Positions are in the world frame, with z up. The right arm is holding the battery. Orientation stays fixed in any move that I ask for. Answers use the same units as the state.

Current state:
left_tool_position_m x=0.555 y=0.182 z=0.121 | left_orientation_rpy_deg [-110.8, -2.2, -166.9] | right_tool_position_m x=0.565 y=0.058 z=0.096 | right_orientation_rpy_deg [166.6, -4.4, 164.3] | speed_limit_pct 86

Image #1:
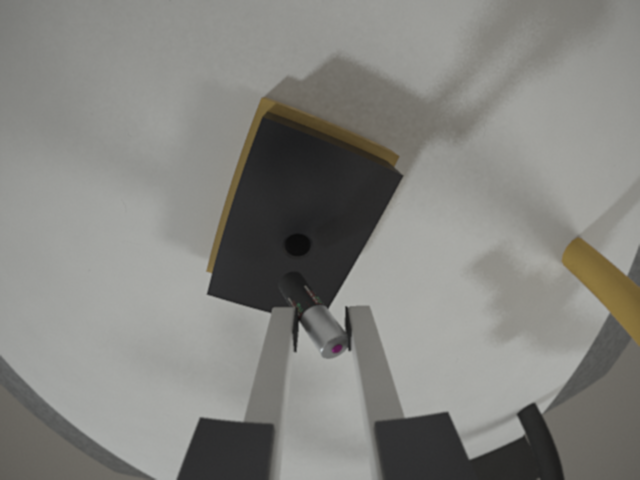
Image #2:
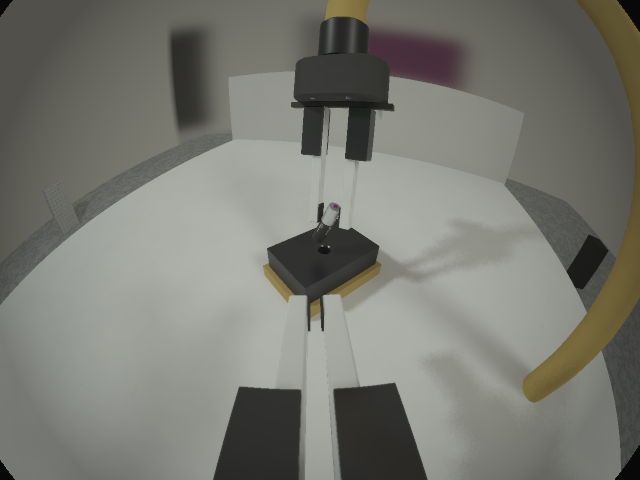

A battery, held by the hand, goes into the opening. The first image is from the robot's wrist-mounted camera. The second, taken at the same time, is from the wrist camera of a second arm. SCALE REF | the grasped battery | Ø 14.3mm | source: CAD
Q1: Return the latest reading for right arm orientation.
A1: [166.6, -4.4, 164.3]
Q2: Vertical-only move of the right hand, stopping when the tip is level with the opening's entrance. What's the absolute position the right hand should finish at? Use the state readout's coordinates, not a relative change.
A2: x=0.565 y=0.058 z=0.075
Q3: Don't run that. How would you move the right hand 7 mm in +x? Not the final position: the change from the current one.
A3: x=0.007 y=0.000 z=0.000
